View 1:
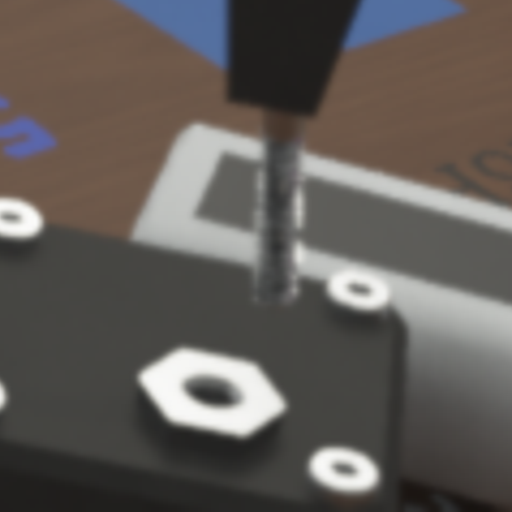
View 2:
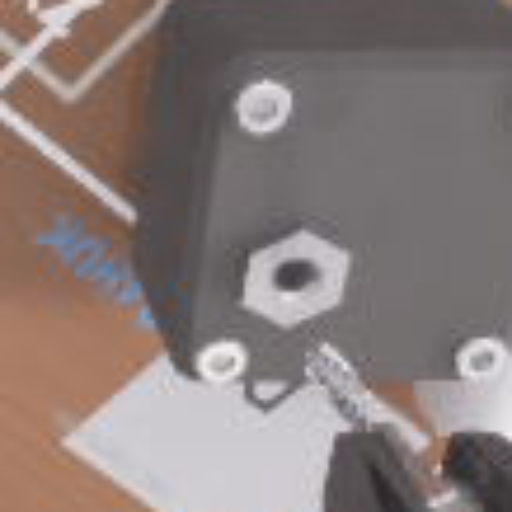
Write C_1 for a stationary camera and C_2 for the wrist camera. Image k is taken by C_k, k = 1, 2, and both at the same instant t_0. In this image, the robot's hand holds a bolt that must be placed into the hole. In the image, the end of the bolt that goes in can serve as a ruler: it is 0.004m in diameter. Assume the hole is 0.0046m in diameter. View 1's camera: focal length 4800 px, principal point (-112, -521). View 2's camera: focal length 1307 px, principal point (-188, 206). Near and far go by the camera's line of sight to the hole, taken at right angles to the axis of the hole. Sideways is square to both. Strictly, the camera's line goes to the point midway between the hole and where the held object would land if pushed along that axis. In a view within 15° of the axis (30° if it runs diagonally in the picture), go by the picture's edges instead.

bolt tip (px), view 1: (274, 297)
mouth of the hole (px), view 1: (212, 391)
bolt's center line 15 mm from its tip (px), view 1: (281, 151)
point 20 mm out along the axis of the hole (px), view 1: (252, 203)
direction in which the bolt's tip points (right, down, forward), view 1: [-0.01, 0.93, 0.36]
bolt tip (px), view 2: (320, 360)
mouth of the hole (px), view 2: (295, 280)
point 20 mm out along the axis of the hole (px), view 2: (357, 380)
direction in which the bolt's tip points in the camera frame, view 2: [0.01, -0.35, 0.94]
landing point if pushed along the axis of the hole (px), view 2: (288, 306)
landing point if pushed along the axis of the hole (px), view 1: (252, 401)

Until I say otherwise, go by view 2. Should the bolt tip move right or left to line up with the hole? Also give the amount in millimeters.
right, 2.2 mm

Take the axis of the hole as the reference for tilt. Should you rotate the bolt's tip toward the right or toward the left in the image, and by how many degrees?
Toward the right, 4°

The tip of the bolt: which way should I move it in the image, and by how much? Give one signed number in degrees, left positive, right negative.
-4°

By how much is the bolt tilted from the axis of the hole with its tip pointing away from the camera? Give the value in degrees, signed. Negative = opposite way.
7

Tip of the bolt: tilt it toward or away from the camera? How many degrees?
Toward, 7°

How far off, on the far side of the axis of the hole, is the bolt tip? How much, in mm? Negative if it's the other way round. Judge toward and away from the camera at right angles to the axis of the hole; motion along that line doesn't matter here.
3.0

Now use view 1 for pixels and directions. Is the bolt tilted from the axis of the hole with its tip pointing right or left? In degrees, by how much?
right, 8°
